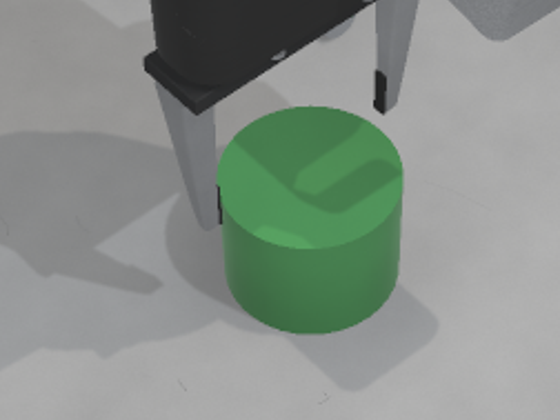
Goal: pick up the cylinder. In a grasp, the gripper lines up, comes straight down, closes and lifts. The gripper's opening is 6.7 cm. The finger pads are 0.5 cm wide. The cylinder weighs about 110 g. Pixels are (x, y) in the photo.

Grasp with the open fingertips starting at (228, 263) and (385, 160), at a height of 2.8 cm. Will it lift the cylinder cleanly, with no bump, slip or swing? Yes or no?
Yes
